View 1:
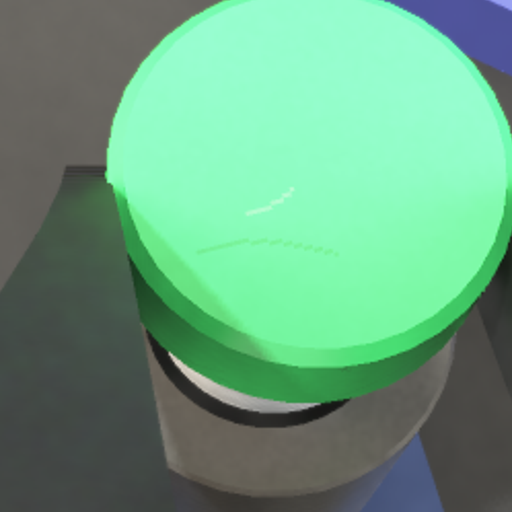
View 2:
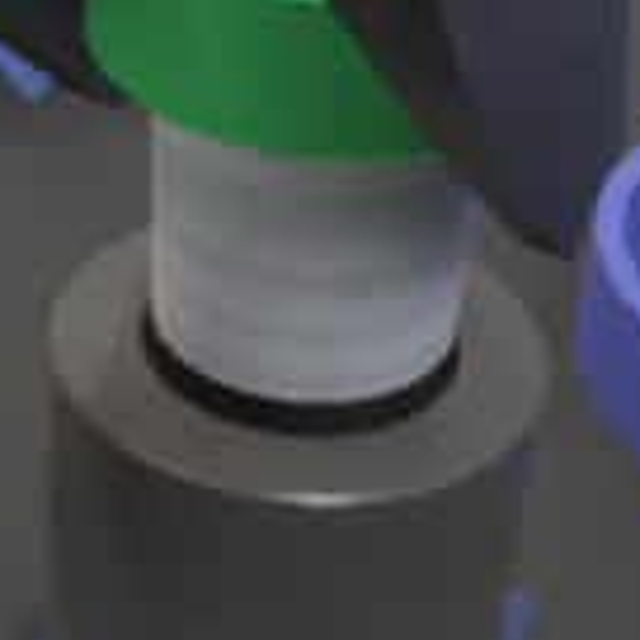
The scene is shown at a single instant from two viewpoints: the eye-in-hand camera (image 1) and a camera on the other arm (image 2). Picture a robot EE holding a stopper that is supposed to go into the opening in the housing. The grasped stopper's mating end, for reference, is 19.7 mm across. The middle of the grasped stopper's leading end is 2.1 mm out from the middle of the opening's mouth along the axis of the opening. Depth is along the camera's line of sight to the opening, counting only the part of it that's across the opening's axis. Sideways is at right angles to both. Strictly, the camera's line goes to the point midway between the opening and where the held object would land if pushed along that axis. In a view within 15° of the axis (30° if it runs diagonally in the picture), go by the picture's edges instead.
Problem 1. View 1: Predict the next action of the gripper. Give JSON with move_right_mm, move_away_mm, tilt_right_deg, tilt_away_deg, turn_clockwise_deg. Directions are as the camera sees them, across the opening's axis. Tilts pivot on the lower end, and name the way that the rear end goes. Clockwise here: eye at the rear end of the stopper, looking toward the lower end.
{"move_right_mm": 0.0, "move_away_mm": -0.1, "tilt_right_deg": 0, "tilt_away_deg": 0, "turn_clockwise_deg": 0}
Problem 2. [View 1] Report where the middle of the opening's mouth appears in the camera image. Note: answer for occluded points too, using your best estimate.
x=266, y=308
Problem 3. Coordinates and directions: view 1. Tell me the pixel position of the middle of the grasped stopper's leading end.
x=269, y=299
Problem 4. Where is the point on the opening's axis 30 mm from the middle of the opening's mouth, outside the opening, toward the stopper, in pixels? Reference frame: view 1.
x=315, y=170
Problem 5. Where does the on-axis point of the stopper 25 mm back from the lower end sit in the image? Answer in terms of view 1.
x=307, y=185
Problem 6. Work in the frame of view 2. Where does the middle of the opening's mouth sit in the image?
x=299, y=336
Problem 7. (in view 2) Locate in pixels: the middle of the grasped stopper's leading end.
x=303, y=308
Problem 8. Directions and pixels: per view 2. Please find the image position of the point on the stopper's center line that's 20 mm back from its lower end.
x=330, y=16
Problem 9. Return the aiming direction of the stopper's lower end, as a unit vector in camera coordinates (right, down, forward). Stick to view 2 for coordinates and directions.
[-0.04, 0.82, 0.57]
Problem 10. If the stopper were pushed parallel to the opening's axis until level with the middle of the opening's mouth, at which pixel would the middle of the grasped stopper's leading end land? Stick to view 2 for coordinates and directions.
x=300, y=336
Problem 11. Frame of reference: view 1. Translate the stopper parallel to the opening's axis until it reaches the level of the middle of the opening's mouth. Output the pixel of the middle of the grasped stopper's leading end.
x=267, y=307
